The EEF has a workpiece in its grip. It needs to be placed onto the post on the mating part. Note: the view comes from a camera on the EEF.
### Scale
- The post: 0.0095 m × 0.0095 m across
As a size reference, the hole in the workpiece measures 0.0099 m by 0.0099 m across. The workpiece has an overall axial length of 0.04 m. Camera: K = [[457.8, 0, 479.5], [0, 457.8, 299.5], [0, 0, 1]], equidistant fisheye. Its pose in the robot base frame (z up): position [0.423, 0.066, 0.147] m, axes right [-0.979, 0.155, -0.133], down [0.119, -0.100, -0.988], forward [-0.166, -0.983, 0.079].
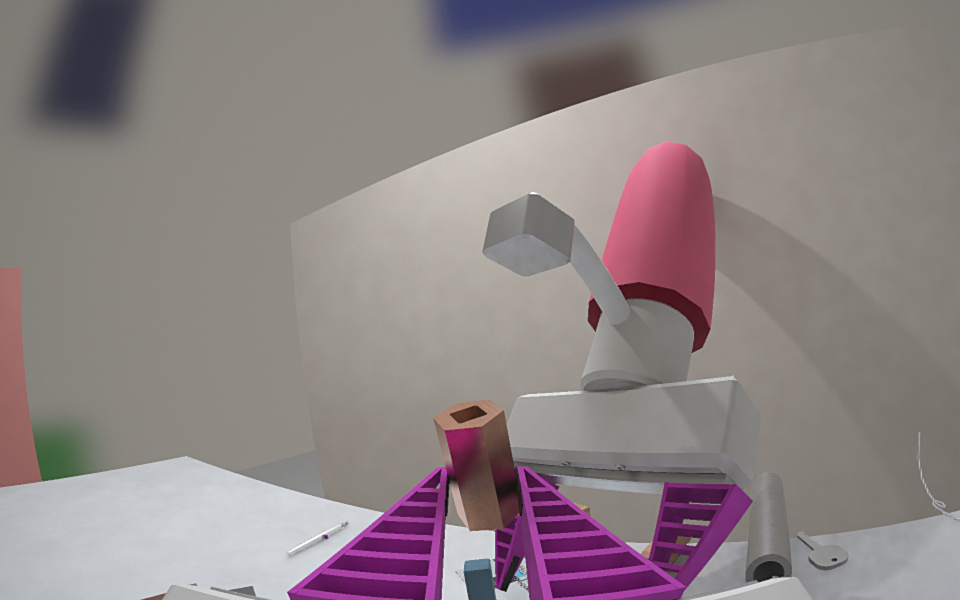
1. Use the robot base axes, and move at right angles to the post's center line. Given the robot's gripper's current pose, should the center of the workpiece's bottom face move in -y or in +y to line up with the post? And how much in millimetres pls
+y, 0.7 mm
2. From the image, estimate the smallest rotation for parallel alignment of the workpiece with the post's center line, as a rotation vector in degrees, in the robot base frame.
[14, -5, 0]
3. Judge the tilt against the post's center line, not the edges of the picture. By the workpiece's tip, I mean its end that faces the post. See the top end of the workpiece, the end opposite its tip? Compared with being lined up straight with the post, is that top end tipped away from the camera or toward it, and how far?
Toward the camera, 14 degrees.
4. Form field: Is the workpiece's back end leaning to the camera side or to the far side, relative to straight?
The back end leans 14° to the camera side.
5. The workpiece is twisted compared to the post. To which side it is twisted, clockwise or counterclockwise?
Counterclockwise
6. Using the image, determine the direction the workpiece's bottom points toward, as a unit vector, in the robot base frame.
[-0.09, -0.24, -0.97]
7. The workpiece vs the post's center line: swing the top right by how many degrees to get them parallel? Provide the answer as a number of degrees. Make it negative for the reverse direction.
4
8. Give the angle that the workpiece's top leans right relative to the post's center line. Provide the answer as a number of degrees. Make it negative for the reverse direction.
-4
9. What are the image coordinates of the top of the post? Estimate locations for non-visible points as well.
(476, 564)
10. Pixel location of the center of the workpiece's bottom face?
(489, 513)
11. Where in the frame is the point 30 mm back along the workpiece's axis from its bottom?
(473, 440)
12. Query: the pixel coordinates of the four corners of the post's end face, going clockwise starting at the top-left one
(465, 560), (488, 558), (488, 568), (464, 571)
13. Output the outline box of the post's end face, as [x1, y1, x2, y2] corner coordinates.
[464, 558, 488, 571]
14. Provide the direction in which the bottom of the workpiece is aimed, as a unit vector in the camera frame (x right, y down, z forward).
[0.18, 0.97, 0.17]
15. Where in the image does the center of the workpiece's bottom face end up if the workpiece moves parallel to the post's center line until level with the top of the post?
(496, 560)
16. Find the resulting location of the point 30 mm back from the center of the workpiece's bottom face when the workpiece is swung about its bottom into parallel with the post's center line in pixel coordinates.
(478, 432)
